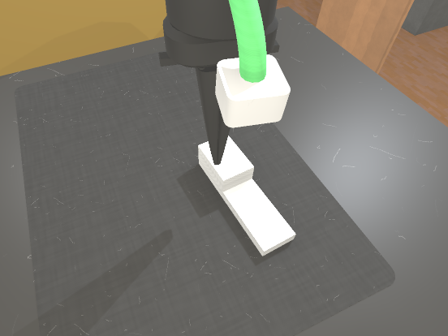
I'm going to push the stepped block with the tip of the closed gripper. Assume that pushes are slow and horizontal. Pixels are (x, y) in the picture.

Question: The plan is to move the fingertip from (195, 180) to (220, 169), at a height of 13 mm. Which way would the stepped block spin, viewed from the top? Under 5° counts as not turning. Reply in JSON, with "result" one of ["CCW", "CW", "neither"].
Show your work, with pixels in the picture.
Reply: In the picture, it goes mostly right.
The center of mass is at (234, 180).
The push's line passes above the center of mass.
Pushing right, above the center of mass, turns it clockwise.
Answer: {"result": "CW"}
